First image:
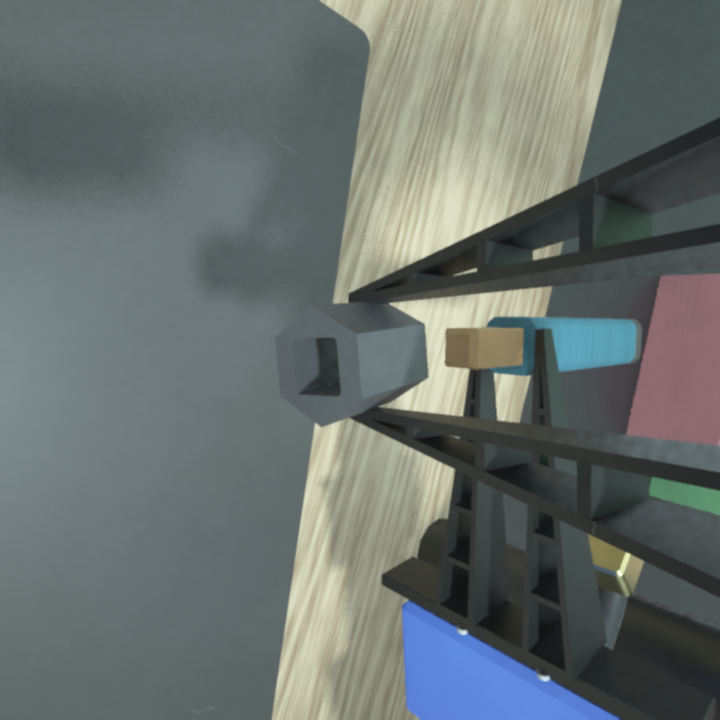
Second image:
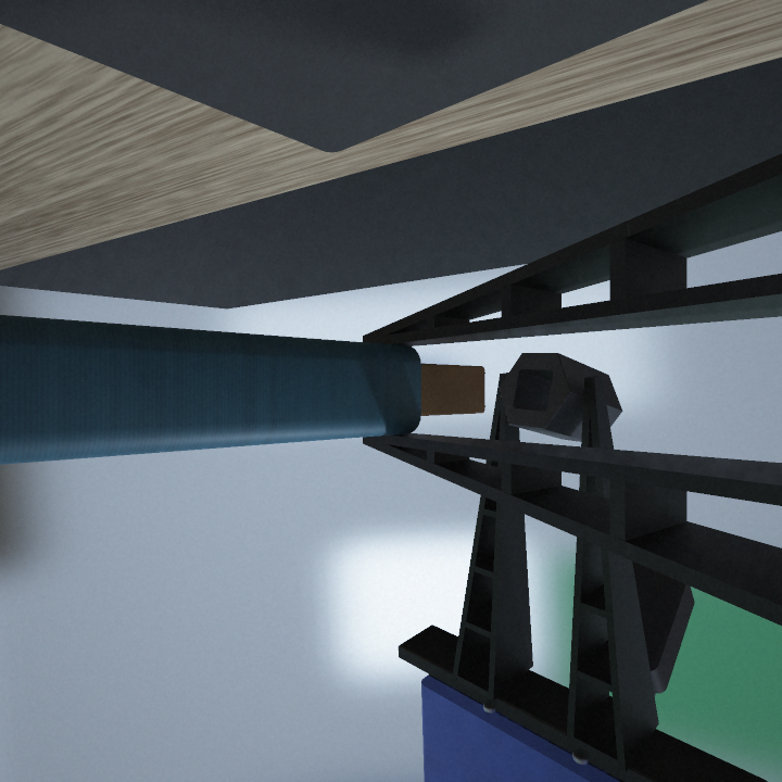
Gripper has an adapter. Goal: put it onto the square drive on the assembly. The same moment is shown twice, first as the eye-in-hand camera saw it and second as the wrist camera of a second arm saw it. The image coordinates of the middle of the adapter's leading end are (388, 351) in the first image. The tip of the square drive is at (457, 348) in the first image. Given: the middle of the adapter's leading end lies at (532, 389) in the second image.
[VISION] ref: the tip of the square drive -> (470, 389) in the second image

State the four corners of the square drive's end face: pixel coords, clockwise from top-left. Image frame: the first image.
(444, 331), (472, 332), (471, 366), (443, 363)

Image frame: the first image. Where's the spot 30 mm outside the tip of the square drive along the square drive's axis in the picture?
(391, 351)

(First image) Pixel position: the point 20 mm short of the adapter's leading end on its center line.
(344, 361)

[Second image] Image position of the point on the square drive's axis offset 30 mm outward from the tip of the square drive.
(530, 389)

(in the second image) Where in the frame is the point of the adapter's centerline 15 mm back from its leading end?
(559, 399)

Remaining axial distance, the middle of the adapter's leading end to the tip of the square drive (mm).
31.2 mm

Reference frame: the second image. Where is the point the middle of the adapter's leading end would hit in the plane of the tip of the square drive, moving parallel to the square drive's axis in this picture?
(470, 389)

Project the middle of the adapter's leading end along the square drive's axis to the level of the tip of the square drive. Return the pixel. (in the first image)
(457, 348)

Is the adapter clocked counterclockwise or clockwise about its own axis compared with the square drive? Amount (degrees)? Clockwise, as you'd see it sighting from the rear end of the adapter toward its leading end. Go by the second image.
Counterclockwise, 3.4°

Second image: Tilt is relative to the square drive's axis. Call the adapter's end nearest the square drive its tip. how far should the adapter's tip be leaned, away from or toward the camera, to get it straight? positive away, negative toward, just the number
-4.1°

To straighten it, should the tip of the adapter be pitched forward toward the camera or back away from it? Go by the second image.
The tip should be pitched forward toward the camera.

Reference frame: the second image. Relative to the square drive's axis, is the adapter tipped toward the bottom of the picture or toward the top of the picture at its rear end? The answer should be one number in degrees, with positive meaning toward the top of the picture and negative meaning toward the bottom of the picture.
-12.0

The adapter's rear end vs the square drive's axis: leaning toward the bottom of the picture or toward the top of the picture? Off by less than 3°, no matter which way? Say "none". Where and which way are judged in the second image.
Down

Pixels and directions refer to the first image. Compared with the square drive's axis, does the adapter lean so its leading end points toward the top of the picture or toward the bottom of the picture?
Up
